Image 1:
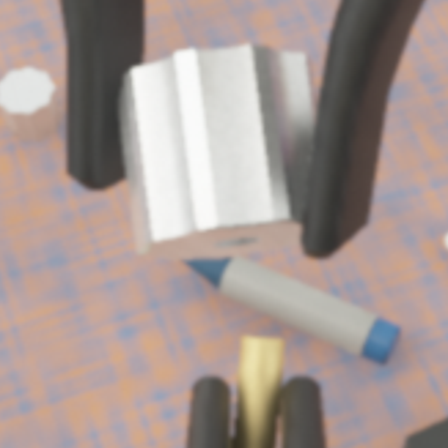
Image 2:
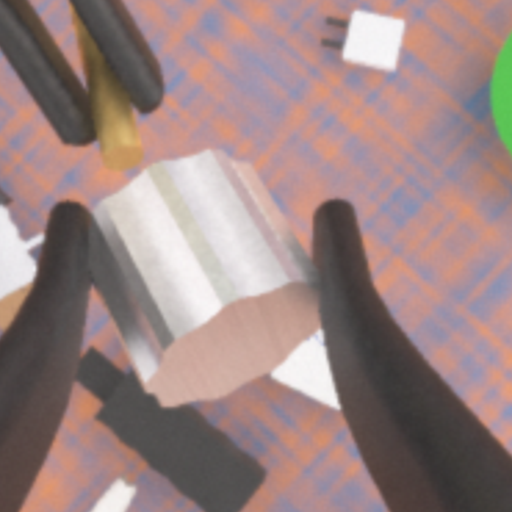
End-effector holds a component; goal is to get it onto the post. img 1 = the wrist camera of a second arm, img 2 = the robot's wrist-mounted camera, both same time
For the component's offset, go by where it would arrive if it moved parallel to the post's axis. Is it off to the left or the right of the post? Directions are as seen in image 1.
left
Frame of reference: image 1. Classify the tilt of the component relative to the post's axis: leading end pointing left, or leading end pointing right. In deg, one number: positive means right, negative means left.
12
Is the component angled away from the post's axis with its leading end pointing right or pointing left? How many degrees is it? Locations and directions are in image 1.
Right, 12°
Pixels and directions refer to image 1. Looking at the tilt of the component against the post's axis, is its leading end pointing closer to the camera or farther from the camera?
Closer
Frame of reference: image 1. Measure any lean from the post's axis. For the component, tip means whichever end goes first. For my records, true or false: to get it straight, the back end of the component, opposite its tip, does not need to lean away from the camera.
True
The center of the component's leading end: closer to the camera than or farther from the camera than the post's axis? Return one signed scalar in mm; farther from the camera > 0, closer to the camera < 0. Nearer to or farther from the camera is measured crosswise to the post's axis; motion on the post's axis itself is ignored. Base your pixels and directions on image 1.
-0.8
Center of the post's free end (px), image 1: [263, 338]
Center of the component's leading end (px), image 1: [236, 242]
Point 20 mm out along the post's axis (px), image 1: [276, 173]
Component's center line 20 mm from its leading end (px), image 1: [215, 80]
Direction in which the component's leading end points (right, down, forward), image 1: [0.13, 0.99, -0.05]
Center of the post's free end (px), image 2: [123, 158]
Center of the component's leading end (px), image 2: [167, 214]
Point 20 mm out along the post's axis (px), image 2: [153, 288]
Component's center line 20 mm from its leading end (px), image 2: [240, 346]
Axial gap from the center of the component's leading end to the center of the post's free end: 11.3 mm
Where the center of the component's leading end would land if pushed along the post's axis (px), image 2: [149, 143]
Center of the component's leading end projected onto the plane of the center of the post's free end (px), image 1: [229, 335]
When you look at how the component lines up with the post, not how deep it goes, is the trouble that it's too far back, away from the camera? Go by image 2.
No
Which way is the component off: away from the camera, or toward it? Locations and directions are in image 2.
toward
